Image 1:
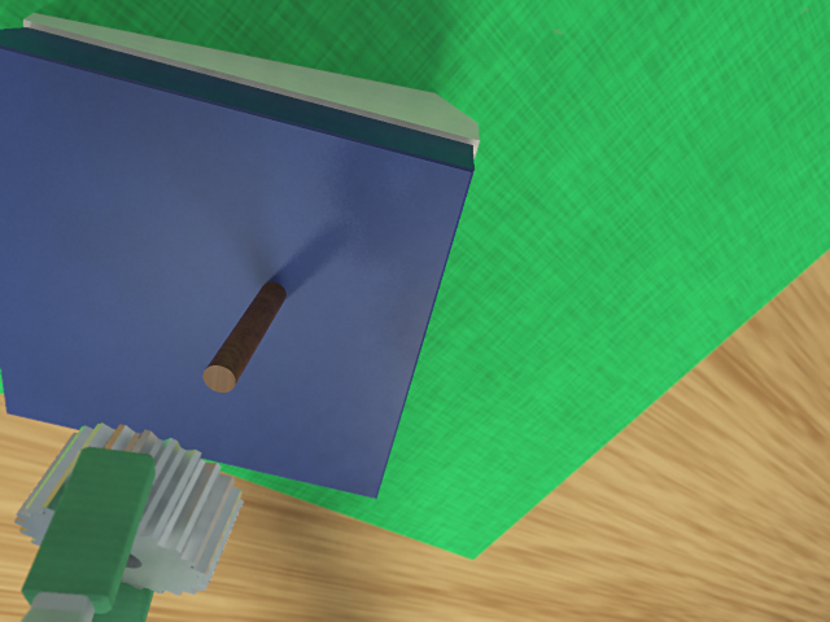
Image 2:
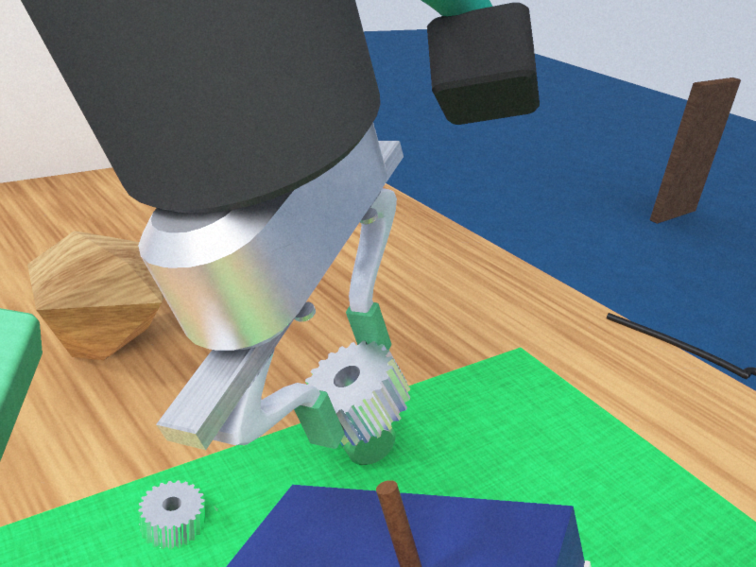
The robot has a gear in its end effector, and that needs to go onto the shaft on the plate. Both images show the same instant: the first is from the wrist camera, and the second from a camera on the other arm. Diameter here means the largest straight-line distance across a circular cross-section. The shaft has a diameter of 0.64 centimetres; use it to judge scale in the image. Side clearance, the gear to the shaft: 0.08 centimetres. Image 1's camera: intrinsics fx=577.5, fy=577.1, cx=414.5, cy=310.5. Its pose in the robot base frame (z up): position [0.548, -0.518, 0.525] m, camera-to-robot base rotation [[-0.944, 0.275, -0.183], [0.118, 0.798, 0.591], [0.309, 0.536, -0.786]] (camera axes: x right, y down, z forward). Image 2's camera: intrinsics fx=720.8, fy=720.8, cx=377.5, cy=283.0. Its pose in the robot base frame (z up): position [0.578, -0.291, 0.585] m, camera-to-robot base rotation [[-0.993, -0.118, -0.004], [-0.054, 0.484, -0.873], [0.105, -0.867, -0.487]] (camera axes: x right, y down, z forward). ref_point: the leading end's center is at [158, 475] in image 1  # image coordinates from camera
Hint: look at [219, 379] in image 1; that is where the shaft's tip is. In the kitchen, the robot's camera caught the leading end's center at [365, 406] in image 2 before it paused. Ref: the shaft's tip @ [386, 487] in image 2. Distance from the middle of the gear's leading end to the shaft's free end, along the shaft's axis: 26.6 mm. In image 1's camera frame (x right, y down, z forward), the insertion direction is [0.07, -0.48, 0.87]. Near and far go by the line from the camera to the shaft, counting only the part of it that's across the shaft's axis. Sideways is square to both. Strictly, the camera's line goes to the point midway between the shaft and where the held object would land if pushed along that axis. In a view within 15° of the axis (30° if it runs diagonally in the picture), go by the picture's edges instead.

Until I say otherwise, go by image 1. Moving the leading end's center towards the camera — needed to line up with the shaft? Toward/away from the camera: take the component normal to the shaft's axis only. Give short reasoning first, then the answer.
Image 1: leading end at [158, 475], shaft at [219, 379]
Image 2: leading end at [365, 406], shaft at [386, 487]
Let g be the gap along the axis, d the offset away from image 1's camera, and s the offset to the right in image 1
s ≈ -0.1 mm
In image 1 it looks 16.8 mm out along the axis: 0.67 g + 0.75 d = 16.8
In image 2 it looks 22.4 mm out along the axis: 0.83 g - 0.32 d - 0.46 s = 22.4
Solving: g = 26.5 mm, d = -1.2 mm
Answer: no

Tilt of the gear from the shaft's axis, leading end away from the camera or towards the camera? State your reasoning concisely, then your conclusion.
If it were straight, the gear would be seen about 51° from end-on
It's seen about 69° from end-on
Its tail end leans 69 - 51 = 18° away from the camera, so its leading end points towards the camera
Answer: towards
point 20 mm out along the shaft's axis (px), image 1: [174, 450]
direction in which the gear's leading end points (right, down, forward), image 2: [0.40, 0.74, 0.53]
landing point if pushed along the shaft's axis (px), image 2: [389, 484]
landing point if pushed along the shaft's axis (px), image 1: [221, 374]
